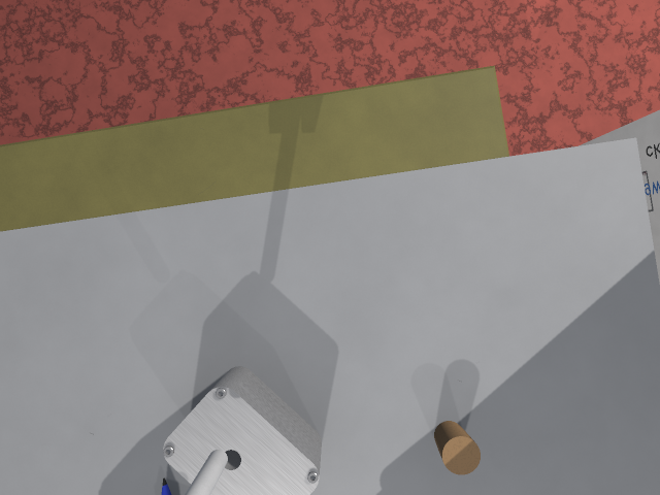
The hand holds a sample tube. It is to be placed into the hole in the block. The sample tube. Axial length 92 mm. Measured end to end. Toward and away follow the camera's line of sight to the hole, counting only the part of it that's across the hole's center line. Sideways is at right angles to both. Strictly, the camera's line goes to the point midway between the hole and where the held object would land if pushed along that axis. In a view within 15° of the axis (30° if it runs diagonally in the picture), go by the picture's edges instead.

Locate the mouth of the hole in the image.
[231, 460]
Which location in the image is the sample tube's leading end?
[218, 458]
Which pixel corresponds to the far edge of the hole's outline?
[226, 468]
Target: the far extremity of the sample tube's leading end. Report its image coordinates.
[214, 465]
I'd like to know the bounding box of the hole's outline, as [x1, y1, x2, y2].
[221, 449, 241, 470]
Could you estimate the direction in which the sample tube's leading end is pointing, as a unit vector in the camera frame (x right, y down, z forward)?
[0.01, 0.01, 1.00]
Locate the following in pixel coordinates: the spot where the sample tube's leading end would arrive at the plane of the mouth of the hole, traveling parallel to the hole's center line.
[228, 440]
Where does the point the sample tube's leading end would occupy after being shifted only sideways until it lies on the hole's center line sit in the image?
[221, 478]
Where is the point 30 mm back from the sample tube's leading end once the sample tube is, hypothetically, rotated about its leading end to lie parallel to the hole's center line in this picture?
[200, 489]
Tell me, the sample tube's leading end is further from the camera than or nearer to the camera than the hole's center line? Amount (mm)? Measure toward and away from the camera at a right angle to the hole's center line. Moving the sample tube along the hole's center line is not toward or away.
Nearer, 9 mm
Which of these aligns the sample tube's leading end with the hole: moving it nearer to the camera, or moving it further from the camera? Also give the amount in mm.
Further, 9 mm
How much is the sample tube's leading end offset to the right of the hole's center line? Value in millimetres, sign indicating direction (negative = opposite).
-6
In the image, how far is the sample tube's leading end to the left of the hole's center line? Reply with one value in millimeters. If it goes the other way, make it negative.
6
